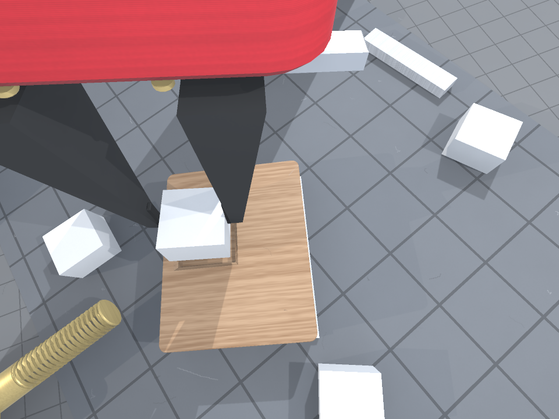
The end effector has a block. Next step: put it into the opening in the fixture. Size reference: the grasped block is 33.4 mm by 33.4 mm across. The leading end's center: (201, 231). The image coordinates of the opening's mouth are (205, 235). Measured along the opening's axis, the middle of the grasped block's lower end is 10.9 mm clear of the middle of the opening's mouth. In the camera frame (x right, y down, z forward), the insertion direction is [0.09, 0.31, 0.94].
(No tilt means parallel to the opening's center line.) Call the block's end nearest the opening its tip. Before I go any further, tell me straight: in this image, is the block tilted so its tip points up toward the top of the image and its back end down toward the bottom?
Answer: No
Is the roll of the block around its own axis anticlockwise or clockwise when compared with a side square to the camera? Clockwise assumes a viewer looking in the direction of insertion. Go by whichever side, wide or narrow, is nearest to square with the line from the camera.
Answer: Clockwise
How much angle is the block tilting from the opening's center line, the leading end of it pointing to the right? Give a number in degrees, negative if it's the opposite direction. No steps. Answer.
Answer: -6
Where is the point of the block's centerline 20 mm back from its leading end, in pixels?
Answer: (192, 216)
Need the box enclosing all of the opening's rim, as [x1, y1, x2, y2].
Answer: [176, 205, 234, 267]
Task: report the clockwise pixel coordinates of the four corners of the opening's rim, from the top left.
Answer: (178, 211), (233, 205), (234, 261), (176, 267)
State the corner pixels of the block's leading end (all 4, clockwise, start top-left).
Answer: (175, 207), (230, 204), (230, 257), (169, 261)
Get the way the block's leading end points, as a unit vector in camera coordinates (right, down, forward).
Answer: [-0.01, 0.45, 0.89]
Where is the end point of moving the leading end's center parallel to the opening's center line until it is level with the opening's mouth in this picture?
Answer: (207, 235)
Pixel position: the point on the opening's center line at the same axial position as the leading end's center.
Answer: (199, 231)
